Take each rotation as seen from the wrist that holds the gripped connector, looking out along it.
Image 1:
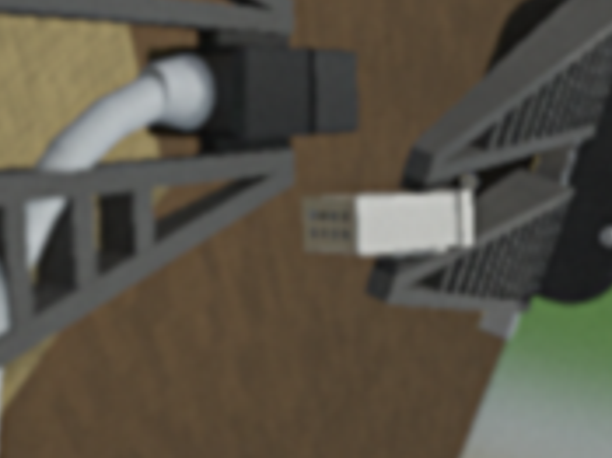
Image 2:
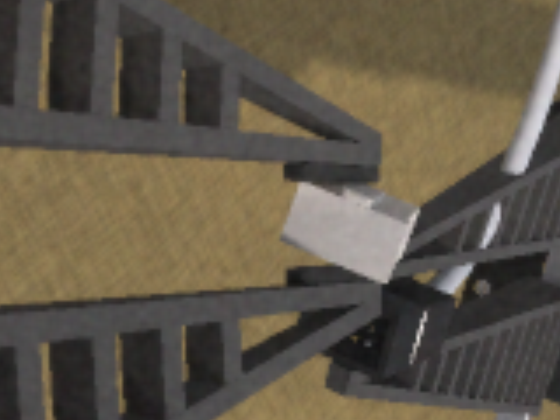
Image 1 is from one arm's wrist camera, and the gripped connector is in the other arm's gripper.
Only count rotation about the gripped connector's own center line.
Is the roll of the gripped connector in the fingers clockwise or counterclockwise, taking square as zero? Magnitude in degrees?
Clockwise, 22°

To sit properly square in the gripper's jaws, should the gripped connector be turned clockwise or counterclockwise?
Counterclockwise

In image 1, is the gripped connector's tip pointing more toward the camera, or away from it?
Toward
